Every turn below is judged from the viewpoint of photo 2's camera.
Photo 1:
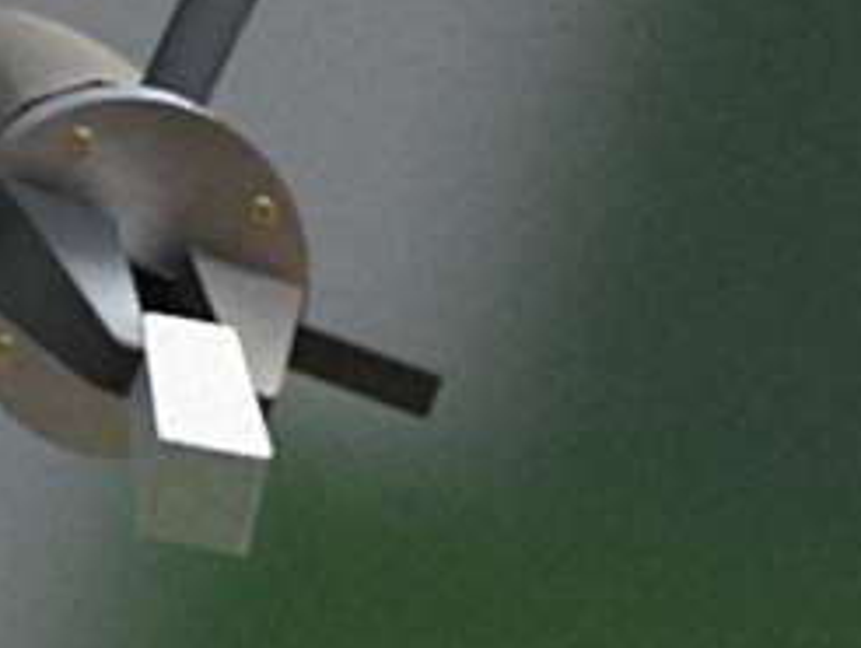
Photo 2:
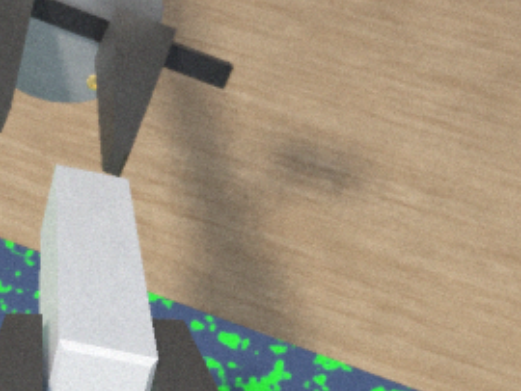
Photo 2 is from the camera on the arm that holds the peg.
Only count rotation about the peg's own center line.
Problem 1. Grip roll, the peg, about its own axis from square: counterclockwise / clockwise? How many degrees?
10 degrees clockwise

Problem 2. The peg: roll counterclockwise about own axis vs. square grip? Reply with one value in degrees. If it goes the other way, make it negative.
-10

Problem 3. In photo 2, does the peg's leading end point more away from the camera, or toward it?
Away
